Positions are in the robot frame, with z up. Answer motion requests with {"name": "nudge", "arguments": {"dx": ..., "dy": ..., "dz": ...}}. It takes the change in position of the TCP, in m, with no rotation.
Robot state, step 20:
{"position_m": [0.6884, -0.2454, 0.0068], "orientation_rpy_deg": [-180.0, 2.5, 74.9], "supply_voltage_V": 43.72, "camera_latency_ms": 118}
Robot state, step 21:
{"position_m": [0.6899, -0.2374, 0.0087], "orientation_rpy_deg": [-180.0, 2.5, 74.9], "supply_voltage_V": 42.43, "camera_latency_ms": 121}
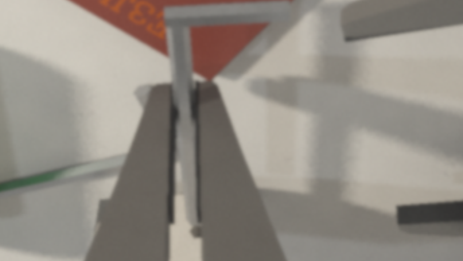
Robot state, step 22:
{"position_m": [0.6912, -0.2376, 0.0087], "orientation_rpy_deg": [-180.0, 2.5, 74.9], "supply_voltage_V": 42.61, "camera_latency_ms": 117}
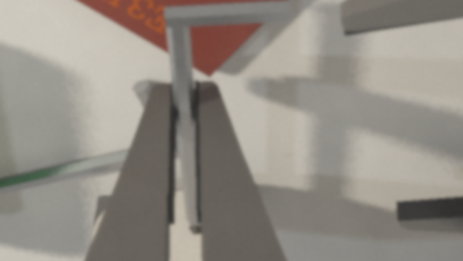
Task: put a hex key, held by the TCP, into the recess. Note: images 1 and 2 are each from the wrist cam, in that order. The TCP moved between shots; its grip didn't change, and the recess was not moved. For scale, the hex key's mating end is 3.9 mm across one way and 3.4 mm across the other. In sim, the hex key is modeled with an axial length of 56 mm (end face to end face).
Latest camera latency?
117 ms
